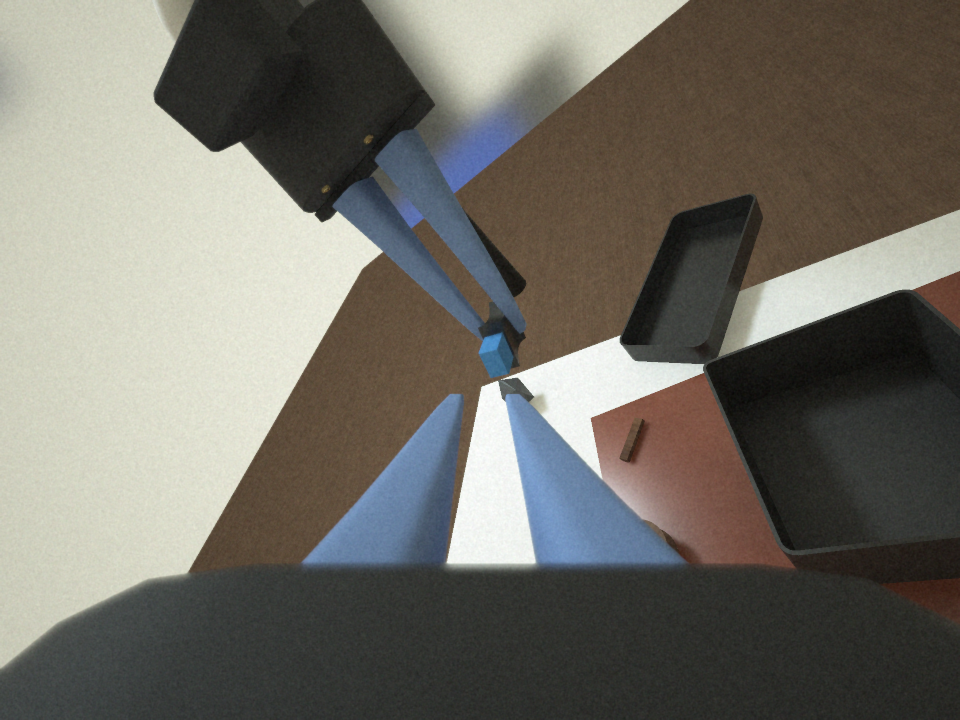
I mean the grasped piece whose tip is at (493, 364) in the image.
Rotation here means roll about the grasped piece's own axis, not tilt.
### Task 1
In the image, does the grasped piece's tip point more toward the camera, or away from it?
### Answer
toward

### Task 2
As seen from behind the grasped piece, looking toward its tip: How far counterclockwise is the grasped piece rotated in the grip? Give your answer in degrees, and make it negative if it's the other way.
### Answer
15.2
